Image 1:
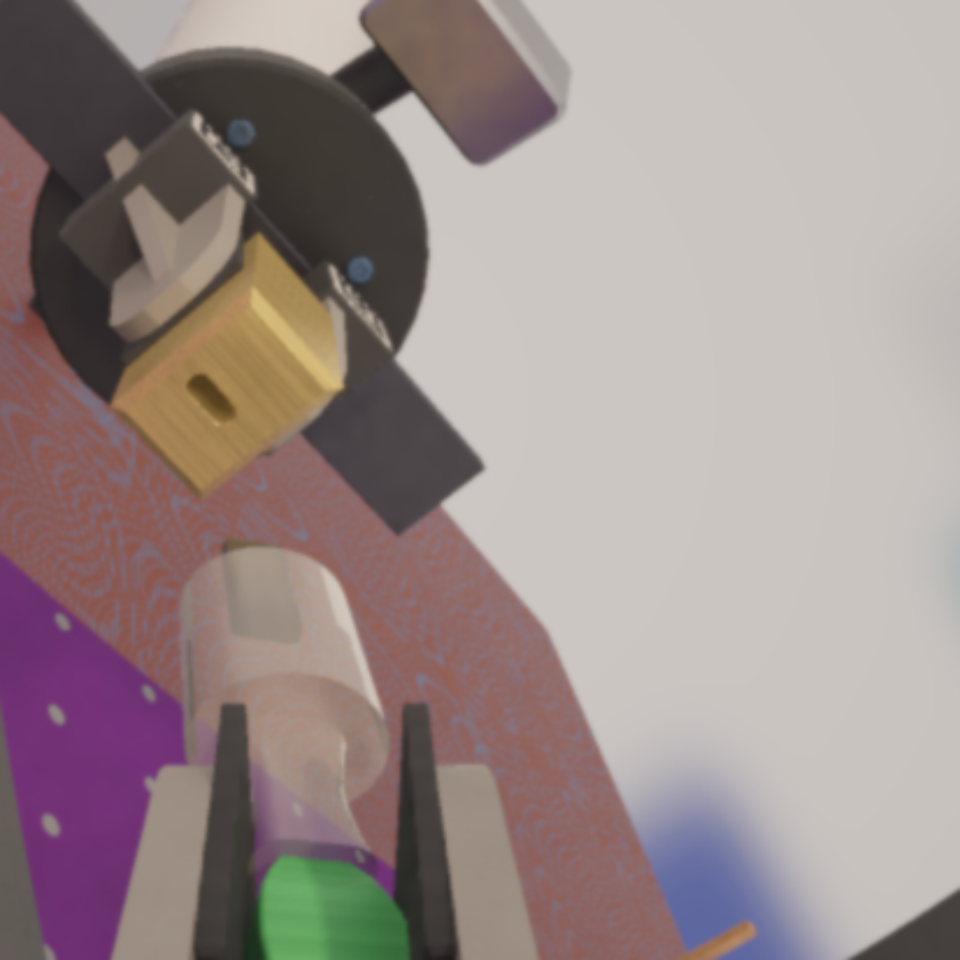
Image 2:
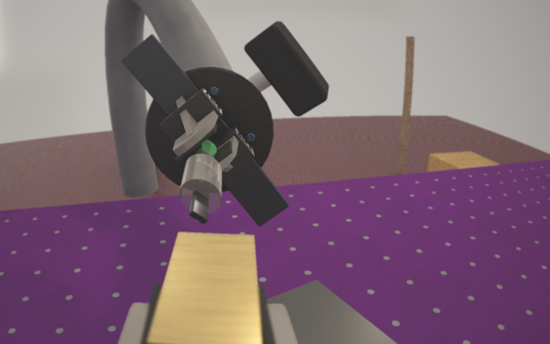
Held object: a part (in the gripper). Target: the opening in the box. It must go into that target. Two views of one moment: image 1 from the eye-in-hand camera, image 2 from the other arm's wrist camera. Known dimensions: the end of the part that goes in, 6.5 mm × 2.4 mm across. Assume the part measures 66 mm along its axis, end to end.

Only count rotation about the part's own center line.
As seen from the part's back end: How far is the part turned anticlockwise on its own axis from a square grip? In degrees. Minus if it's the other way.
-14
